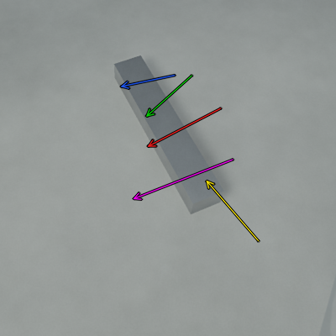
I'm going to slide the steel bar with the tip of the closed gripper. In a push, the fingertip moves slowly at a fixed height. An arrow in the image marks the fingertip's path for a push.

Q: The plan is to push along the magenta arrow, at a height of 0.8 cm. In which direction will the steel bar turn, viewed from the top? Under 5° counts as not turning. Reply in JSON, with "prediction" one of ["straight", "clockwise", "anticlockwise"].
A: {"prediction": "clockwise"}
